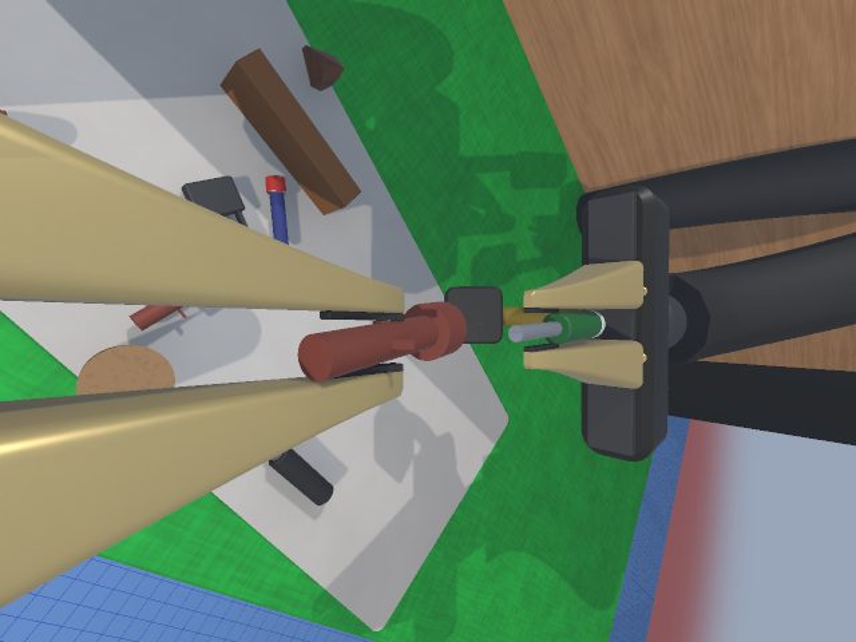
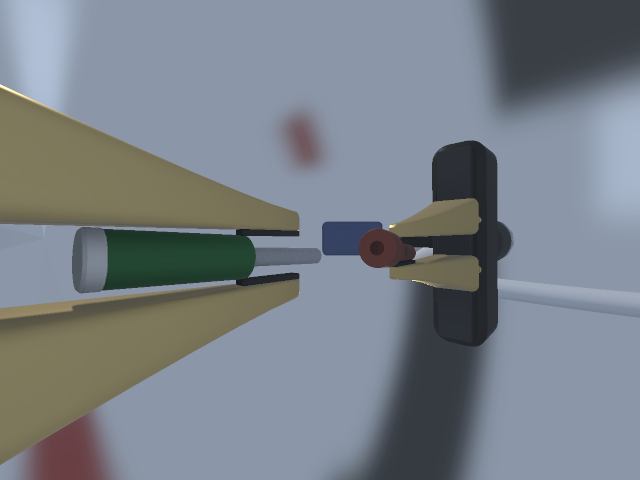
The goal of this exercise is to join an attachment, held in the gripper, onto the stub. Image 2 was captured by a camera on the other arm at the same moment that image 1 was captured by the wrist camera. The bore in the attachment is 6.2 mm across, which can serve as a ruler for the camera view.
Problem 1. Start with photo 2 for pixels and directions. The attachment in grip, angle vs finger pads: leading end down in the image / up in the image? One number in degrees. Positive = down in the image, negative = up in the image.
-6

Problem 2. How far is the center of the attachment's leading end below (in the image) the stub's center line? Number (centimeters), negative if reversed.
-0.29

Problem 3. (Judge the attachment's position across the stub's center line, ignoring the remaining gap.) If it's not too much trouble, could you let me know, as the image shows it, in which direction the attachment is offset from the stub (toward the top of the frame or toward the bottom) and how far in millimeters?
Toward the top of the frame, 2.9 mm

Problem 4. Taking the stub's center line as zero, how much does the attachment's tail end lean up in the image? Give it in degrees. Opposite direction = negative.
-2

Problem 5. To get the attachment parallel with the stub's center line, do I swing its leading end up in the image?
no

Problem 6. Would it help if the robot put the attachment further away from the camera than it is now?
Yes

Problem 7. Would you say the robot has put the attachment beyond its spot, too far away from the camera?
No

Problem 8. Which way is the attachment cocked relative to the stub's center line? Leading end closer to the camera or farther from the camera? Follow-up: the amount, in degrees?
closer, 12 deg

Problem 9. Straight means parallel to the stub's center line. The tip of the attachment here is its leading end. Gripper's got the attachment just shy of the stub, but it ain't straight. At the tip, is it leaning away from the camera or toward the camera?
Toward

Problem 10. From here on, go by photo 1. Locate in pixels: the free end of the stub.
(515, 333)

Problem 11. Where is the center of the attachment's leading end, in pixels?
(442, 328)

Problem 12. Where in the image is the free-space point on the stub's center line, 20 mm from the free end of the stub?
(481, 338)

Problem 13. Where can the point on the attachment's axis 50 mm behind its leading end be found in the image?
(322, 356)

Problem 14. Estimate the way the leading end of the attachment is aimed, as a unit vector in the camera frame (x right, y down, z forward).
[0.51, -0.10, 0.86]

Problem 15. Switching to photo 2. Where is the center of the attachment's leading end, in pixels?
(376, 248)

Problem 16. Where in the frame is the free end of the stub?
(315, 255)

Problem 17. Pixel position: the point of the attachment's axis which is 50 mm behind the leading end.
(406, 252)

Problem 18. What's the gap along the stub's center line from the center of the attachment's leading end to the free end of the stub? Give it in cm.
2.62 cm

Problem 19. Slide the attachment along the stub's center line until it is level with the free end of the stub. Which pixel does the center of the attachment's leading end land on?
(336, 247)

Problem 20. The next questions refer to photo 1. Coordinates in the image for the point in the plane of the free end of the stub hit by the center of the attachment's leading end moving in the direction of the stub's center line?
(490, 323)

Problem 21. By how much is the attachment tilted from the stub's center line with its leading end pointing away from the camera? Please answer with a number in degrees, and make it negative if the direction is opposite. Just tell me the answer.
12

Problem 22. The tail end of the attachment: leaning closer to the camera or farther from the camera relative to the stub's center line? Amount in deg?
closer, 12 deg
